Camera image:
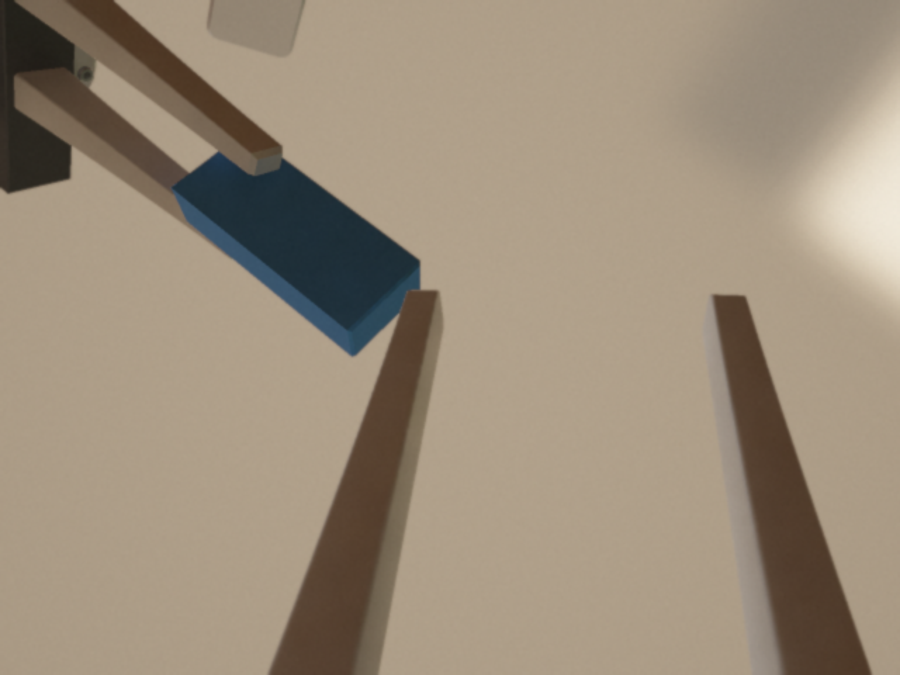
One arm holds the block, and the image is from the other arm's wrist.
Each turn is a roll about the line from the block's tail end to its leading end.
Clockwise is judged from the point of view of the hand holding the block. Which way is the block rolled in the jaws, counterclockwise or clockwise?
Clockwise

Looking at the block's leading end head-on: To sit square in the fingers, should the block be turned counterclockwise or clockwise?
Clockwise

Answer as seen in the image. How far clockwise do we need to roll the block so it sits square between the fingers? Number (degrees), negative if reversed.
28
